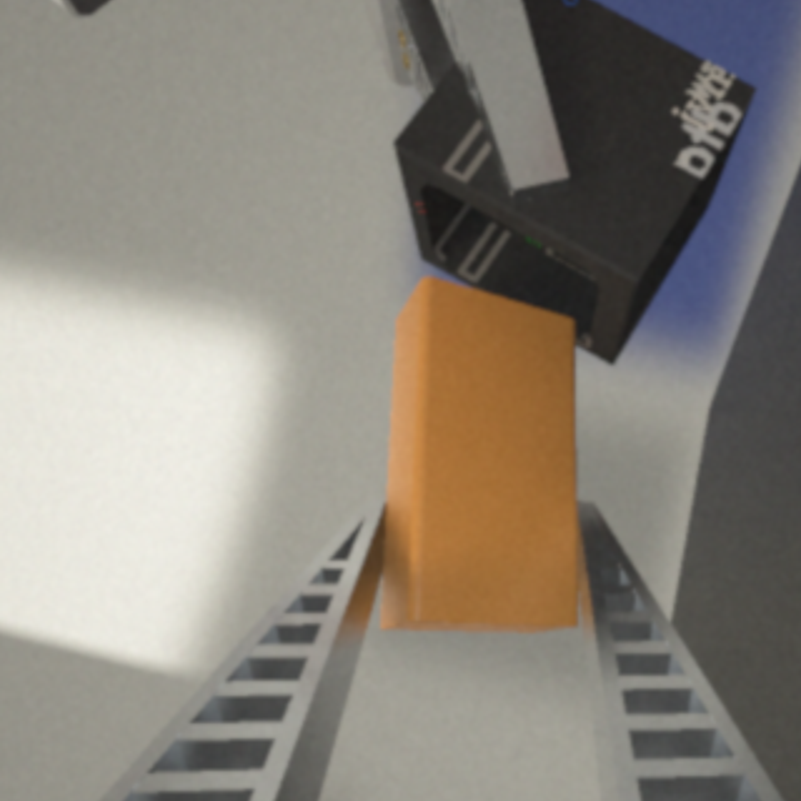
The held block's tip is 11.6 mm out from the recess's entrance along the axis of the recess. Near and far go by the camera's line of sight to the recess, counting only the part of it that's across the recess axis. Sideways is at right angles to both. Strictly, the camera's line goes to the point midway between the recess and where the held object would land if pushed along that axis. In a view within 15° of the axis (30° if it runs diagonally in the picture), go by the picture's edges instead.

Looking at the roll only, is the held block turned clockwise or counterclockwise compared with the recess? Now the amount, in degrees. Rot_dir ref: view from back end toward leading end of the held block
Clockwise, 25.9 degrees
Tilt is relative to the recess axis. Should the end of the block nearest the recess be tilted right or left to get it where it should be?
right
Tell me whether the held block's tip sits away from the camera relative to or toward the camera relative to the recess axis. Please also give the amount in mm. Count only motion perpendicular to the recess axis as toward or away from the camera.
Away, 7.8 mm
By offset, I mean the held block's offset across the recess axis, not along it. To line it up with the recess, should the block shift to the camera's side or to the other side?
the camera's side
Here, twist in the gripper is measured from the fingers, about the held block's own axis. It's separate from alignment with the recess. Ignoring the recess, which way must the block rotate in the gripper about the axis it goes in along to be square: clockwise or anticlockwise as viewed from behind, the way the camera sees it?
anticlockwise
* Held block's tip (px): (485, 321)
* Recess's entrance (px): (510, 268)
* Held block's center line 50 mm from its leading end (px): (482, 510)
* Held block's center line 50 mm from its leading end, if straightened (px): (377, 482)
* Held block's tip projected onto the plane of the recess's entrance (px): (509, 286)
